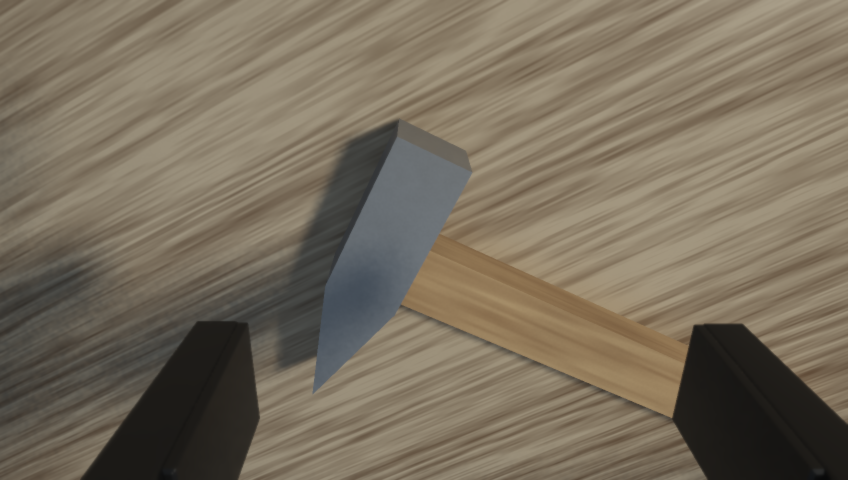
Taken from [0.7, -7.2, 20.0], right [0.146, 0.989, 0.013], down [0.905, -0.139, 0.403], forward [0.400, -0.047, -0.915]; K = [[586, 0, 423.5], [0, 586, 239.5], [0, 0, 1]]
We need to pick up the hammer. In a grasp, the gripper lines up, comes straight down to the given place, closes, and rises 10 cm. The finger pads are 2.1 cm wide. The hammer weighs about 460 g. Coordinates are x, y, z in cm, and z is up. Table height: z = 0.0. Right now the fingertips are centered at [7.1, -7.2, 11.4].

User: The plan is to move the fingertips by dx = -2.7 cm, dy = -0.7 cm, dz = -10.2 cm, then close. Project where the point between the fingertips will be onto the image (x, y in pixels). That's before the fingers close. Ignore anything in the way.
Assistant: [410, 111]

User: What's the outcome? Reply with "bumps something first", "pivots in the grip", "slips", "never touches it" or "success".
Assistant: slips

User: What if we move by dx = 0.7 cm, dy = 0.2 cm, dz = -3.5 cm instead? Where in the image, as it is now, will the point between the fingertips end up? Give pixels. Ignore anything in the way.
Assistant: [470, 305]

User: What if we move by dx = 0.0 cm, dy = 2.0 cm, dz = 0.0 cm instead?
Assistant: [584, 357]
